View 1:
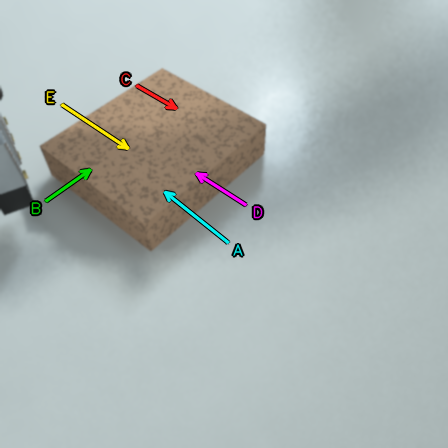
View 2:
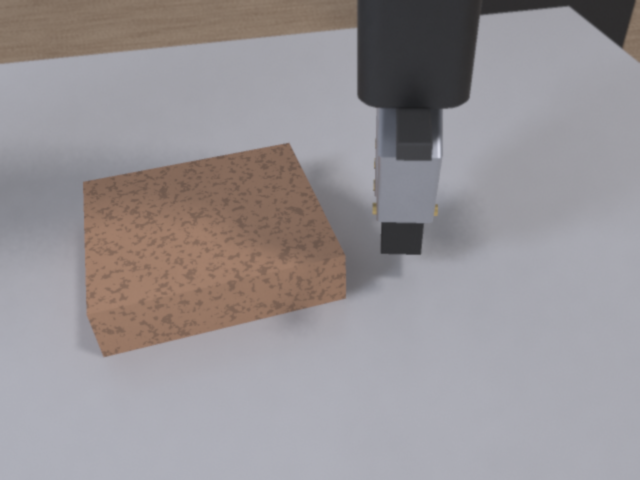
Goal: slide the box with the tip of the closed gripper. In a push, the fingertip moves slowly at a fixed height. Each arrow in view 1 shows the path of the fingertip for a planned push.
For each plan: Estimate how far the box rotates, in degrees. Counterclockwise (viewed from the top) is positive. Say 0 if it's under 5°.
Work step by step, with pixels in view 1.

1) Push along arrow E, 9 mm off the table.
Center of mass: (157, 150)
Path: (62, 105) to (127, 148)
Looking along the push, its line passes 9 mm right of the center of mass.
Pushing on the right turns it counterclockwise.
Answer: 10
